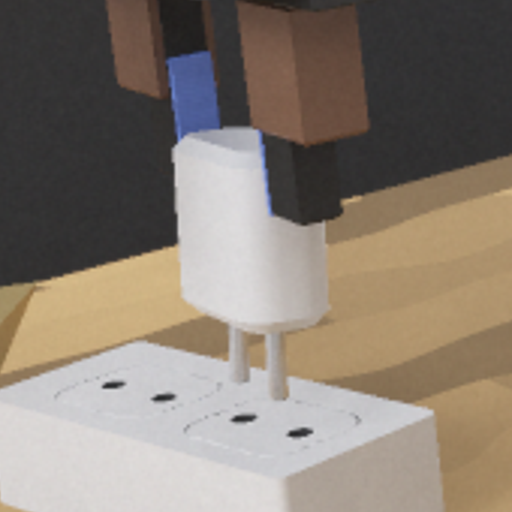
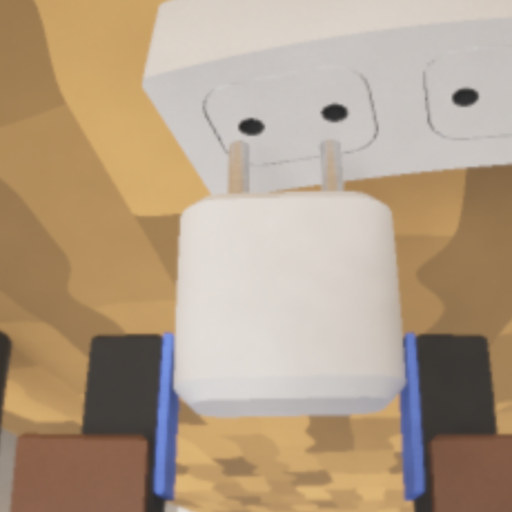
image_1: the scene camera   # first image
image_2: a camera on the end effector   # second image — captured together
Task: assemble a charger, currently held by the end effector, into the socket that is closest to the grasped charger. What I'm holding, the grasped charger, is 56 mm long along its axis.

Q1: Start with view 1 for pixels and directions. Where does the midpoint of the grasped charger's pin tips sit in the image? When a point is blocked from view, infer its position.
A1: [259, 390]
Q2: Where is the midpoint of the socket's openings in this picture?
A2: [271, 425]
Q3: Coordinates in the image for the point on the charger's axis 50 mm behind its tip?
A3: [247, 166]
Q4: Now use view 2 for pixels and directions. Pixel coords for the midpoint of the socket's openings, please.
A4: [292, 119]
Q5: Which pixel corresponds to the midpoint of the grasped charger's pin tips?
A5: [284, 143]
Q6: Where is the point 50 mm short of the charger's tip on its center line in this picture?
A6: [289, 375]
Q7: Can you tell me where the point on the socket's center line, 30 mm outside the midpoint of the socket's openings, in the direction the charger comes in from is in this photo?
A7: [293, 232]
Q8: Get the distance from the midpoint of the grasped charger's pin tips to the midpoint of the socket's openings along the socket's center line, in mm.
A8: 9.4 mm
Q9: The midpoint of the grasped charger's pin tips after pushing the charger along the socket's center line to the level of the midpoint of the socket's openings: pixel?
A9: [284, 111]
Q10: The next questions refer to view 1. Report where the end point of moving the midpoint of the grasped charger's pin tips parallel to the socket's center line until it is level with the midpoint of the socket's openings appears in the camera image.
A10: [264, 430]
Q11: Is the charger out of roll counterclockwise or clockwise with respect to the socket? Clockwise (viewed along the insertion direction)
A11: clockwise
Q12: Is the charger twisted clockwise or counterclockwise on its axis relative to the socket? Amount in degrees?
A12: clockwise, 14°
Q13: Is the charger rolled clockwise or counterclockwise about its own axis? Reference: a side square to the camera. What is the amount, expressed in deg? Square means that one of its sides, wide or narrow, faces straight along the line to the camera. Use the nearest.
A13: counterclockwise, 25°
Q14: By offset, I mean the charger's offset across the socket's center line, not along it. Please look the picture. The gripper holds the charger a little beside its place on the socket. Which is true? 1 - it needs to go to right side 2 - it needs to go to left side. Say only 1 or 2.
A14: 1
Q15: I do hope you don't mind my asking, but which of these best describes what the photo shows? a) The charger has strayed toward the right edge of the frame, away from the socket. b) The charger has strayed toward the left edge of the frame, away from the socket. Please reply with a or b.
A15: b
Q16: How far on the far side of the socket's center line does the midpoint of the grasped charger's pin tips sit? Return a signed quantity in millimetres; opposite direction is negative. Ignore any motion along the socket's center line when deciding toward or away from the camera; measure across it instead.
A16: -2.6
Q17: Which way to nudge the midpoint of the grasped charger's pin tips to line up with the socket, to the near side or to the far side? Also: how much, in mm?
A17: far side, 2.6 mm
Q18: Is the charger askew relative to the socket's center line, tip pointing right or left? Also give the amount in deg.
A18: left, 4°
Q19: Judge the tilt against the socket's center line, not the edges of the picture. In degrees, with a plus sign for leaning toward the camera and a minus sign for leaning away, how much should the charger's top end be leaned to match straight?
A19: +3°
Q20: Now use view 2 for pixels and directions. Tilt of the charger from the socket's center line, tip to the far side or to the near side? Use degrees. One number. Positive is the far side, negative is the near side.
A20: -5
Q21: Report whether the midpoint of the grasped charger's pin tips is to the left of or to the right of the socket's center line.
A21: left
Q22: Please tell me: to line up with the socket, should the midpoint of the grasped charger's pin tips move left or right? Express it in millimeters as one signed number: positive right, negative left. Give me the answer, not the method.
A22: 1.7
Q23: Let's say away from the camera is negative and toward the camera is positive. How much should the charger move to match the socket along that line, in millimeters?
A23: -2.6 mm
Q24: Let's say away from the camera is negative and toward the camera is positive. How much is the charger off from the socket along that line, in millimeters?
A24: +2.6 mm
